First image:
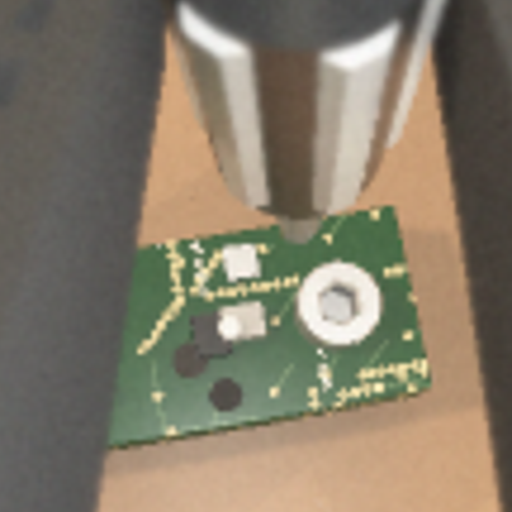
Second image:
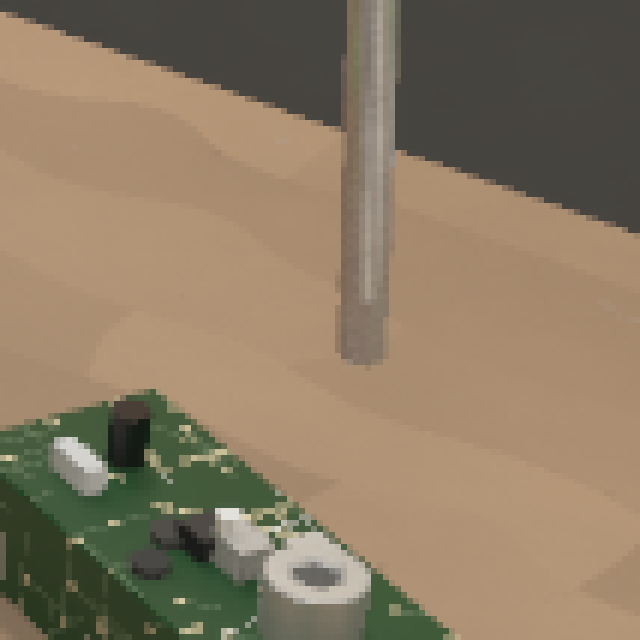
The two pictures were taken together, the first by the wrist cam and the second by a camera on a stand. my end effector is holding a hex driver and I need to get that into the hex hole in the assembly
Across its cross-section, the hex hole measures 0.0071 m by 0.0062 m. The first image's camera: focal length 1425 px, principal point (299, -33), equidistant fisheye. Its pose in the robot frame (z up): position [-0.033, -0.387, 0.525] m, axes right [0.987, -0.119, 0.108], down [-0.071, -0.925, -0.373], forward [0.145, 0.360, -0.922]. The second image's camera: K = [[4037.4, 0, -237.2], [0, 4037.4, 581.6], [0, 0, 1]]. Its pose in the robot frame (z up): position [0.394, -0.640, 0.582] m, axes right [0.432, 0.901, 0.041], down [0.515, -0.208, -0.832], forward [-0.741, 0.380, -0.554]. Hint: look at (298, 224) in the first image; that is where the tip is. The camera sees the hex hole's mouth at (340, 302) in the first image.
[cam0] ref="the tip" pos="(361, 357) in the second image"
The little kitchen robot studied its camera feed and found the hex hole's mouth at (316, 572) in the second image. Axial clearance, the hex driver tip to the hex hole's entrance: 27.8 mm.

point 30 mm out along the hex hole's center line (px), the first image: (365, 274)
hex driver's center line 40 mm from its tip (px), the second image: (370, 89)
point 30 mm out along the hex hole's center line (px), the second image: (342, 389)
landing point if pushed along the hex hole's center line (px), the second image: (337, 525)
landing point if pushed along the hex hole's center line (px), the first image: (282, 256)
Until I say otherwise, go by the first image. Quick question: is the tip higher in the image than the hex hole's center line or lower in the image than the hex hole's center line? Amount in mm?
higher, 8.3 mm
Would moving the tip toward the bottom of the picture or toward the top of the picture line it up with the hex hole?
down
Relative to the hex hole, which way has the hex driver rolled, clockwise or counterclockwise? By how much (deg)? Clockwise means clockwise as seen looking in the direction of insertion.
Can't tell exactly from this view: somewhere between 1° clockwise and 29° counterclockwise. I'd look again from closer, or from another side.
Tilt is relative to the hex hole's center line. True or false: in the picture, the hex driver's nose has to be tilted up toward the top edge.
False
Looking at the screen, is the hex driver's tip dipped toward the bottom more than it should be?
No
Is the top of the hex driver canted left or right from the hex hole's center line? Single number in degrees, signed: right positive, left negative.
-6
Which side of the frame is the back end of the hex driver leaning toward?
Left
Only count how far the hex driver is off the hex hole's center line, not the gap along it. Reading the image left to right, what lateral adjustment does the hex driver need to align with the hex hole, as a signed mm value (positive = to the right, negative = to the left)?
+10.5 mm
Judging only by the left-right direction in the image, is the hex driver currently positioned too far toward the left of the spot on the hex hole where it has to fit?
Yes
